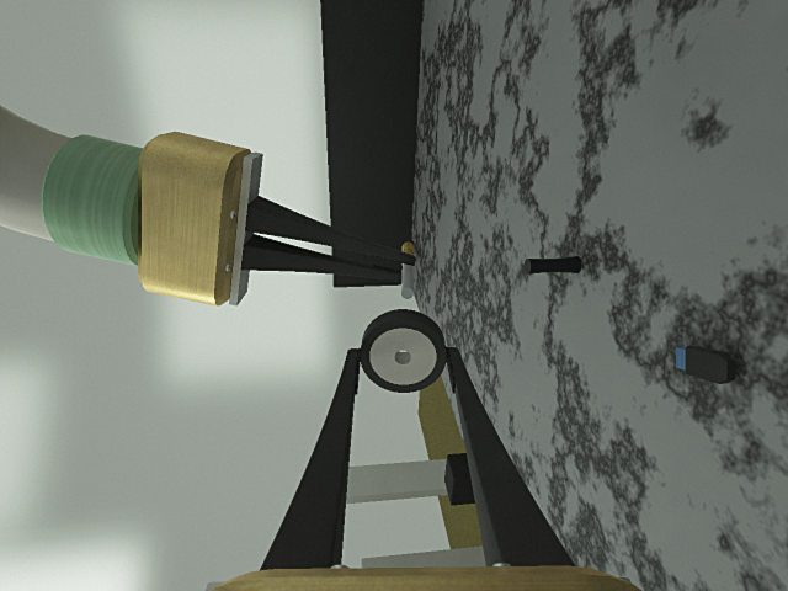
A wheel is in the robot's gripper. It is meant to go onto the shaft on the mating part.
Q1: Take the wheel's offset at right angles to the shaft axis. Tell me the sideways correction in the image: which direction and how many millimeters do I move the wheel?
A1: Right, 1.6 mm

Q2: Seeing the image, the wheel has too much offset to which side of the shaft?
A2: The left
